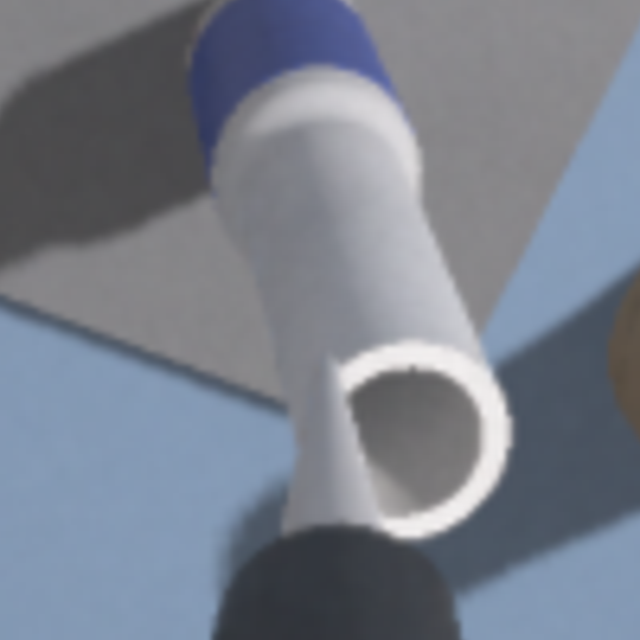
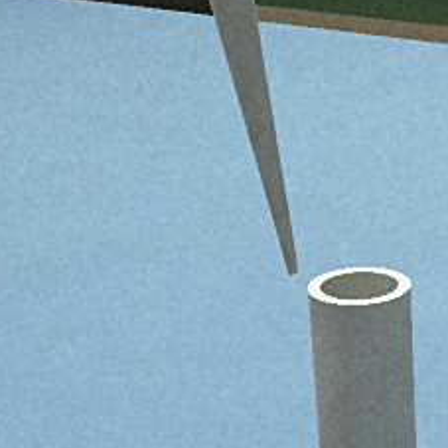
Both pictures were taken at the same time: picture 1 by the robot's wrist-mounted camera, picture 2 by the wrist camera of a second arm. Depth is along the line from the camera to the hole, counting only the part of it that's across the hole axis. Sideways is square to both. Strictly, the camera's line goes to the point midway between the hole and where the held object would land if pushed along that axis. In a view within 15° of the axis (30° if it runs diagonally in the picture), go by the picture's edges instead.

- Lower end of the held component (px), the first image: [326, 365]
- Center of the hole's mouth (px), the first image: [404, 443]
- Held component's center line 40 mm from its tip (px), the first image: [333, 593]
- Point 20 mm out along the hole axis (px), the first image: [451, 585]
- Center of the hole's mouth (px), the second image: [359, 285]
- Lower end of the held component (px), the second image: [293, 272]
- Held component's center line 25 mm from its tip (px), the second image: [245, 58]
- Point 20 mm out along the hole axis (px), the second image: [350, 115]
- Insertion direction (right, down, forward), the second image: [0.04, 0.89, 0.46]
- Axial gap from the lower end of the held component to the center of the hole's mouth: 2.2 mm
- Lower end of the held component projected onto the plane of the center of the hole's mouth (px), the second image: [295, 290]
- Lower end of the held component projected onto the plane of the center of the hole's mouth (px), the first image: [322, 352]
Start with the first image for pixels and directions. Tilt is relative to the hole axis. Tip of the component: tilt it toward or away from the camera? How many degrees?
Toward, 7.3°
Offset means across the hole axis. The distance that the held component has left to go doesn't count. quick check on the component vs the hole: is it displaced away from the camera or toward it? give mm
toward the camera, 7.0 mm
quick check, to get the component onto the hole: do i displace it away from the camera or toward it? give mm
away from the camera, 7.0 mm
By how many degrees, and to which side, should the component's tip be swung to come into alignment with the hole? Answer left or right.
3.3 degrees, left
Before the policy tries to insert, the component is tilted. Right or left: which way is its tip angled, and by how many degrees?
Right, 3.3 degrees
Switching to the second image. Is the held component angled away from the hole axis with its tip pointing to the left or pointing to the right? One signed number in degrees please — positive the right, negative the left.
8.0
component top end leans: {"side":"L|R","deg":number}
{"side":"L","deg":8.0}
